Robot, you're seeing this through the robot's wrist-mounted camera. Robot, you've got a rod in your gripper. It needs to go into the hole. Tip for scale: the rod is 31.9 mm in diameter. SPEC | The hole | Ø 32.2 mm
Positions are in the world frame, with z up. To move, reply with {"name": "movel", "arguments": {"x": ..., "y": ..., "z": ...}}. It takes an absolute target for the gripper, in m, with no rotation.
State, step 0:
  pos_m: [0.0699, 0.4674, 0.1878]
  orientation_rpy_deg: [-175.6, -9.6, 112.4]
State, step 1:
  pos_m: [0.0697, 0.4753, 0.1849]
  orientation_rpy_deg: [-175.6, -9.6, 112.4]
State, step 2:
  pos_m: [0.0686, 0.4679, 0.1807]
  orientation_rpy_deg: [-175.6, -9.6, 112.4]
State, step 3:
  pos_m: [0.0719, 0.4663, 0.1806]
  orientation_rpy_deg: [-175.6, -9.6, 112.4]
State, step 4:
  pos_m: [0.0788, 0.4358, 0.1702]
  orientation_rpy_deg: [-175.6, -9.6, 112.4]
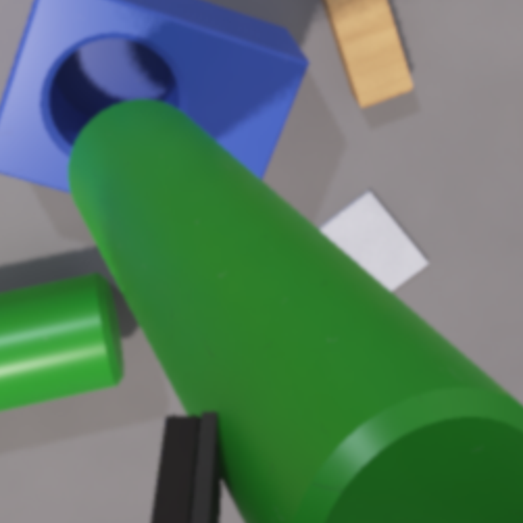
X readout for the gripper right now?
0.0788

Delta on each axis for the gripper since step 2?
[0.0102, -0.0321, -0.0105]
